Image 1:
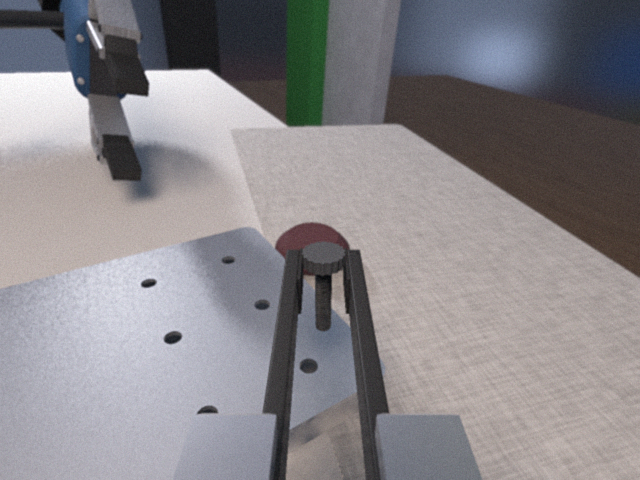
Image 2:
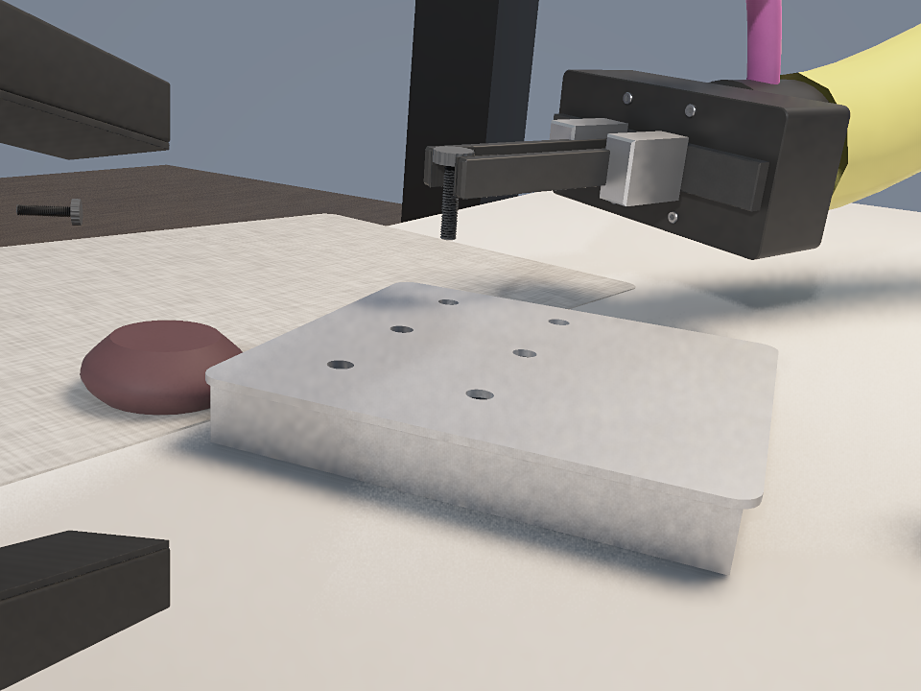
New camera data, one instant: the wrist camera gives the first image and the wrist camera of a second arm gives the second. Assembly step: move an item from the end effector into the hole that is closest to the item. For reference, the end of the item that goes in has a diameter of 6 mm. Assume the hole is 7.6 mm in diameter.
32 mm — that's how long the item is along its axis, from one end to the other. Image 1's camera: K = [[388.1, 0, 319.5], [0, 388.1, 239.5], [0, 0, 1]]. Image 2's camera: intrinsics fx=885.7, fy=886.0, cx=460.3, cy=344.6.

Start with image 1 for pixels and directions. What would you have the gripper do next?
Swing the item's rear end 3.6° to the right and 3.5° nearer to the camera, pivoting on its lower end. Shift the item 4 mm to the left. Then guide it straight in.
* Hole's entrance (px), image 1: (308, 365)
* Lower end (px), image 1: (323, 326)
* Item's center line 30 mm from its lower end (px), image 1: (323, 256)
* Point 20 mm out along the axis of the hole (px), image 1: (311, 329)
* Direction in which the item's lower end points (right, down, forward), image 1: [0.00, 0.88, 0.48]
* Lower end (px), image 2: (448, 238)
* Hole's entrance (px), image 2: (448, 302)
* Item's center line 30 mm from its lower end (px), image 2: (453, 154)
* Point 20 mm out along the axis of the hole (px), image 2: (453, 248)
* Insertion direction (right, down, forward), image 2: [-0.09, 0.95, 0.30]
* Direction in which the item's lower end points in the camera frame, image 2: [-0.07, 0.92, 0.38]
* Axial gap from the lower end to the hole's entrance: 23 mm
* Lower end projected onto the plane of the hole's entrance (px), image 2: (443, 299)
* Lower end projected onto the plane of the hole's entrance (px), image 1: (319, 367)
